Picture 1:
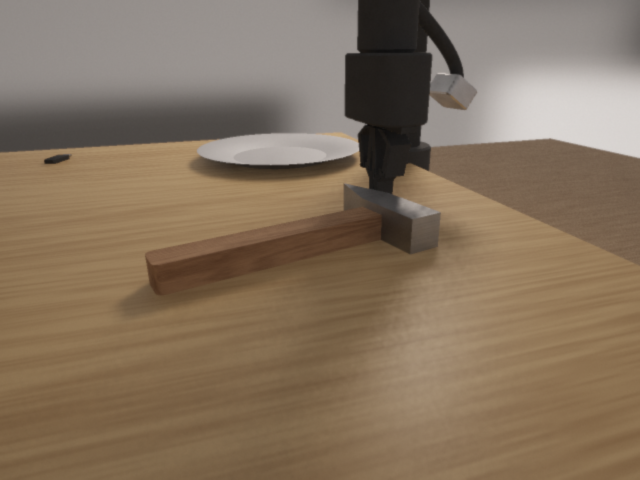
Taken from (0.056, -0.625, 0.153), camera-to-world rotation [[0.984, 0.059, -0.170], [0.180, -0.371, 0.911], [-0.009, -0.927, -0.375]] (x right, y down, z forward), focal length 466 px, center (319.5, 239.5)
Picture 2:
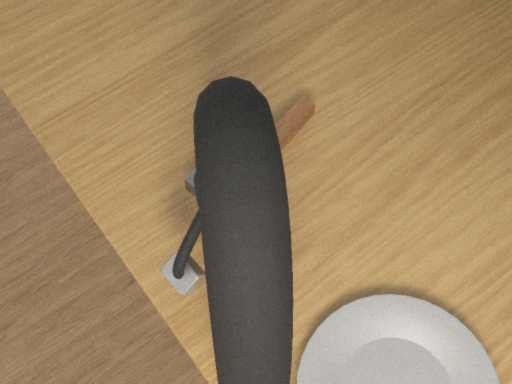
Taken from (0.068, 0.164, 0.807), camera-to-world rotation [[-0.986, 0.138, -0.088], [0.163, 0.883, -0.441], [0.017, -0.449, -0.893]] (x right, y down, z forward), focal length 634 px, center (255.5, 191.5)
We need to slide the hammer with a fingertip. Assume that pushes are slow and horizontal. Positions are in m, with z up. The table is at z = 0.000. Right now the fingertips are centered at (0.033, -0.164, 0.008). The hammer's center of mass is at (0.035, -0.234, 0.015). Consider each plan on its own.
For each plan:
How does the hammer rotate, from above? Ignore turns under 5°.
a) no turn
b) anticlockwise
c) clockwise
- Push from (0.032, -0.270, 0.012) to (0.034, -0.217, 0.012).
c
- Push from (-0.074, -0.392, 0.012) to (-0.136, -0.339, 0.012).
c
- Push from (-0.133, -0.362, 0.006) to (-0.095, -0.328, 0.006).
a
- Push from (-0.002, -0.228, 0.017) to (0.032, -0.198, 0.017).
c
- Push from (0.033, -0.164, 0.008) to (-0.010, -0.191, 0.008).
b
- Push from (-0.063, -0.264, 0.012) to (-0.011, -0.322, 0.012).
b
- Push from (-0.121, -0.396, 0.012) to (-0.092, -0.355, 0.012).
a
